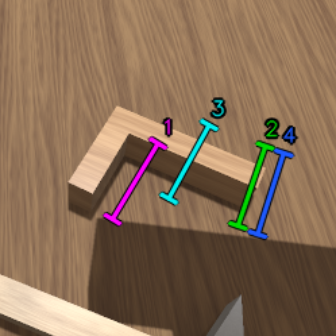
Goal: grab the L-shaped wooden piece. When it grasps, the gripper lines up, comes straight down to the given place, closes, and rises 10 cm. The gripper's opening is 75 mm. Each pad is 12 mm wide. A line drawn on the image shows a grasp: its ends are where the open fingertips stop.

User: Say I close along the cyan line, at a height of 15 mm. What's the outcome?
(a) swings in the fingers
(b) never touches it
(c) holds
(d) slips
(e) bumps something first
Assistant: c
